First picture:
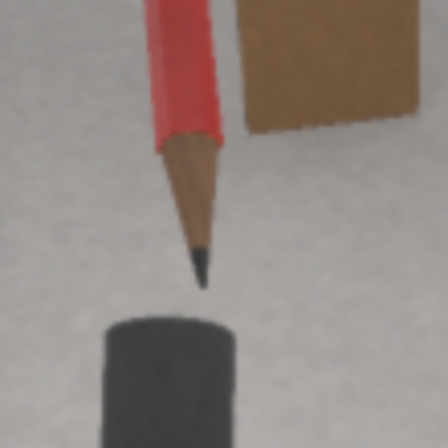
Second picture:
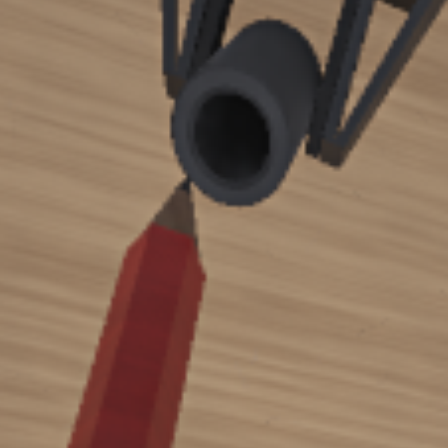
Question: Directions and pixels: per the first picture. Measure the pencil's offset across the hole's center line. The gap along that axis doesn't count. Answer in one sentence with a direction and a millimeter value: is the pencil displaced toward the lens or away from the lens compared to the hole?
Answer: It is displaced 4.0 mm away from the lens.
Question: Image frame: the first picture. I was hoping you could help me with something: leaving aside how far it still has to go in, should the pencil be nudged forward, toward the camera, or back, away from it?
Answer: forward
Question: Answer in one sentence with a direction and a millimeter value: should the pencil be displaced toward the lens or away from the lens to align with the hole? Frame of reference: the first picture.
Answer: It should be displaced 4.0 mm toward the lens.
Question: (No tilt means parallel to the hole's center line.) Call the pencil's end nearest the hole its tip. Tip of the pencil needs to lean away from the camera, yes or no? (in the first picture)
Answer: Yes
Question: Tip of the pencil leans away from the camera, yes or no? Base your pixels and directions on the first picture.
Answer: No
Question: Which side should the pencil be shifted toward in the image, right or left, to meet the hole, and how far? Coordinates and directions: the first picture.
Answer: Left, 3.6 mm
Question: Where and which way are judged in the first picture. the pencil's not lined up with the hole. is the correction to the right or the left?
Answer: to the left
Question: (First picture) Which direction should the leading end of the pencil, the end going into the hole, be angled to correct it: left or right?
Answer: left
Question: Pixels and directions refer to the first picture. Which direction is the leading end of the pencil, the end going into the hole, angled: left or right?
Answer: right
